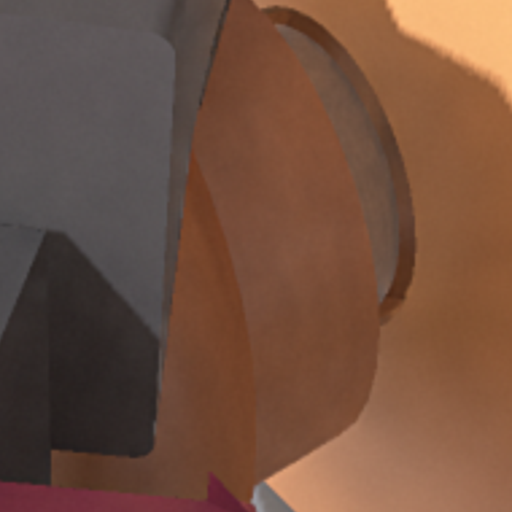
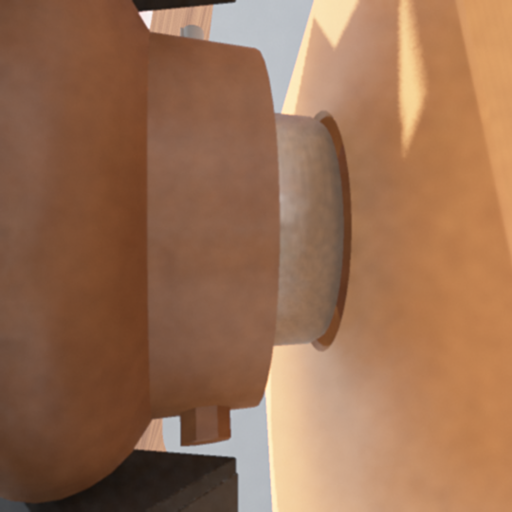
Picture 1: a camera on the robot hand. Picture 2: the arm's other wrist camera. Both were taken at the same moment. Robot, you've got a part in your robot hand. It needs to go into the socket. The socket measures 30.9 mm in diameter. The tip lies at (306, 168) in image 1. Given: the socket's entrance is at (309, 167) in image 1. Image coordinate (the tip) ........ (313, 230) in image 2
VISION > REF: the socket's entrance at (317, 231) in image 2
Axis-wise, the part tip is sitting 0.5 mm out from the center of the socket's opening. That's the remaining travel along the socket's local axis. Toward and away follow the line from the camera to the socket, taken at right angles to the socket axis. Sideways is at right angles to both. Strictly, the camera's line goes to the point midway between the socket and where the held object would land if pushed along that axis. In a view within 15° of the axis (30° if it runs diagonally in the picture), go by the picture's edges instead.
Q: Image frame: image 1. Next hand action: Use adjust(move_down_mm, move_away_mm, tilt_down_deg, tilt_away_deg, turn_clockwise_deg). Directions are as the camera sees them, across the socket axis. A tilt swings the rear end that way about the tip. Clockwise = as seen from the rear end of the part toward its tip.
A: adjust(0.0, 0.1, 0, 0, 0)
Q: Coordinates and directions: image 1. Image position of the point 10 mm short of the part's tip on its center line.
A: (214, 205)
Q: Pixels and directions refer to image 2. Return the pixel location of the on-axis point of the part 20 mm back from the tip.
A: (145, 228)
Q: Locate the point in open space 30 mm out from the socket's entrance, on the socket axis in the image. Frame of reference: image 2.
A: (48, 226)
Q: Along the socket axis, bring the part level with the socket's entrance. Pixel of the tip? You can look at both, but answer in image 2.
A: (317, 231)
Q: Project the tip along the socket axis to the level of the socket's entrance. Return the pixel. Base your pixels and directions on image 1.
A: (310, 167)
